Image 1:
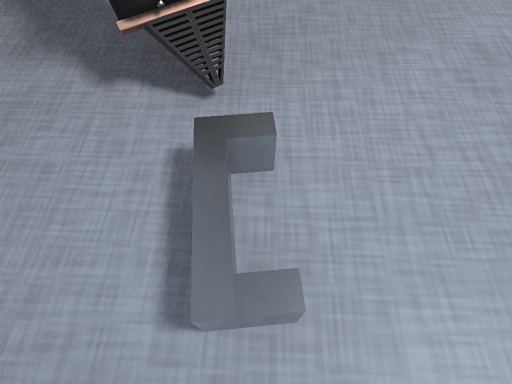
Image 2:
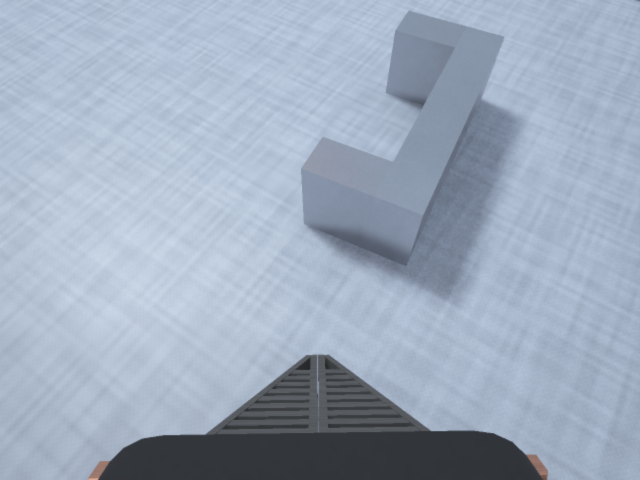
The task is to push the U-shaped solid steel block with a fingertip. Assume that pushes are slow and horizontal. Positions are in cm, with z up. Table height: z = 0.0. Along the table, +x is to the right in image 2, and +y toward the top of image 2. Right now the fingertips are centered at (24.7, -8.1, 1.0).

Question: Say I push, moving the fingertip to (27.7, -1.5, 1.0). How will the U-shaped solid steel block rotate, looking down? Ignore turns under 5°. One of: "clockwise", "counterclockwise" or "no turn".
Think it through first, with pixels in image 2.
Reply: The push goes from (317, 365) to (391, 202).
In image 2, it goes mostly up.
The center of mass is at (421, 132). Projected to the push's height, it's at (418, 143).
The push's line passes through the center of mass.
Pushing up, through the center of mass, slides it with almost no turn.
Answer: no turn

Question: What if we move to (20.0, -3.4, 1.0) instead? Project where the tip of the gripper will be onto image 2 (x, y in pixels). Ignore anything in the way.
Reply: (195, 243)
